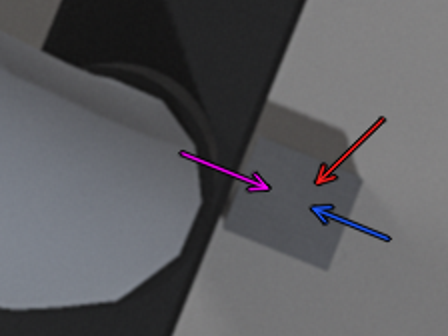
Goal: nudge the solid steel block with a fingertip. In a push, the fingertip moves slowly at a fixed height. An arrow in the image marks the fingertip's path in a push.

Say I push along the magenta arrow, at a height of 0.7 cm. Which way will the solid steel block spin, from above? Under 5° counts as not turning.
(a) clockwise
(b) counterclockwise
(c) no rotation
c
